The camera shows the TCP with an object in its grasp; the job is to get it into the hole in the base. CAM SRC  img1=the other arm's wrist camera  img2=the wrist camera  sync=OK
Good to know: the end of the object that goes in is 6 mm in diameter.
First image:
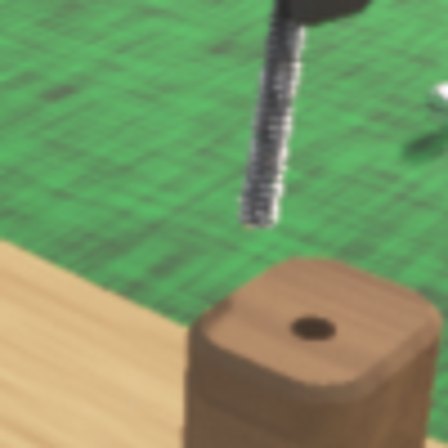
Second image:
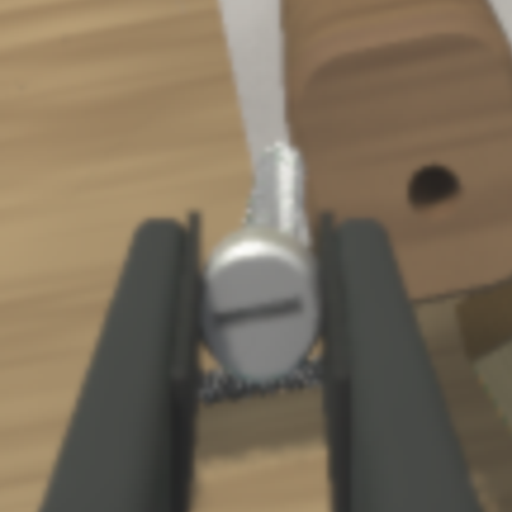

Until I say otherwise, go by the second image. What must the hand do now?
Swing the object's rear end 10 degrees farther from the camera, pivoting on its tip. Move the object 18.1 mm right and 8.8 mm farther from the camera. Then guide it straight in.
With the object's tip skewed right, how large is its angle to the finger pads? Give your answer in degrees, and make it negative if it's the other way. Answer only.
3
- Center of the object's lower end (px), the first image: (255, 223)
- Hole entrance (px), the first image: (313, 328)
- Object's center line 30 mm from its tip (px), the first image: (285, 32)
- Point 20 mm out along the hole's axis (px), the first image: (324, 207)
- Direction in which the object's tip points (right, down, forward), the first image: [-0.18, 0.95, 0.26]
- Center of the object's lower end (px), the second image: (280, 169)
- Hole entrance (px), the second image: (434, 191)
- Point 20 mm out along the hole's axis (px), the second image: (456, 276)
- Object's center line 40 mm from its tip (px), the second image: (262, 293)
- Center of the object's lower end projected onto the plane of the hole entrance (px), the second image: (280, 143)
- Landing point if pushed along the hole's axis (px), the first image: (252, 263)
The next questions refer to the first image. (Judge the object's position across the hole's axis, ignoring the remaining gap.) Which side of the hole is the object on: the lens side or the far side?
the far side
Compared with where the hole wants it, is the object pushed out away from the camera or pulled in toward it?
Pushed out
